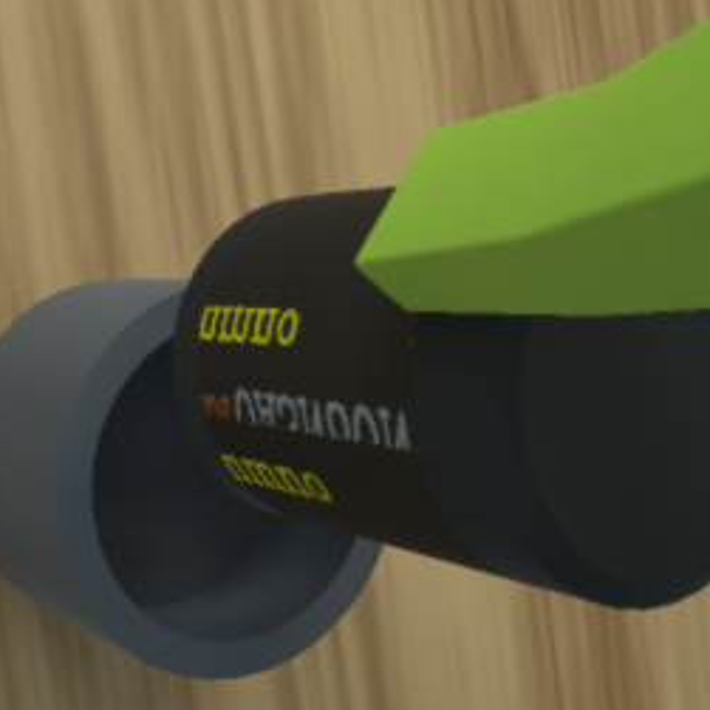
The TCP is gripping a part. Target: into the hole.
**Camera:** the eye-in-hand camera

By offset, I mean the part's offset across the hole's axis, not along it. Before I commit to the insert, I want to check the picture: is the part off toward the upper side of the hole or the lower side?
It's off toward the upper side in the picture.
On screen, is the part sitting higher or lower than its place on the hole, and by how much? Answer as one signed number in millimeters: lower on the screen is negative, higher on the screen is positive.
+13.9 mm
